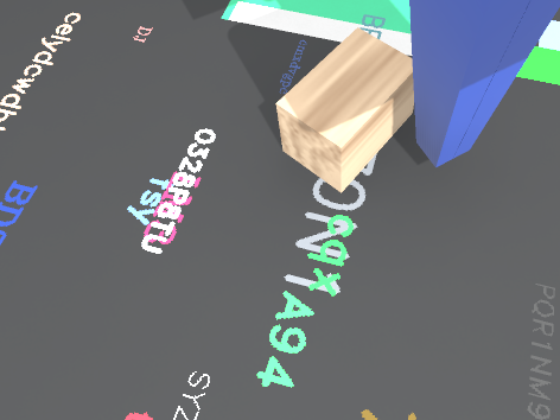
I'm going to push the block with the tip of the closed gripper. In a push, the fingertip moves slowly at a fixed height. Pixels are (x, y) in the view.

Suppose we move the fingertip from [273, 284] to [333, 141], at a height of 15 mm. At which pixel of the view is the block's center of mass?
[349, 108]

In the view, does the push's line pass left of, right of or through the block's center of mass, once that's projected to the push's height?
Through it

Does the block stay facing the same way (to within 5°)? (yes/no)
yes
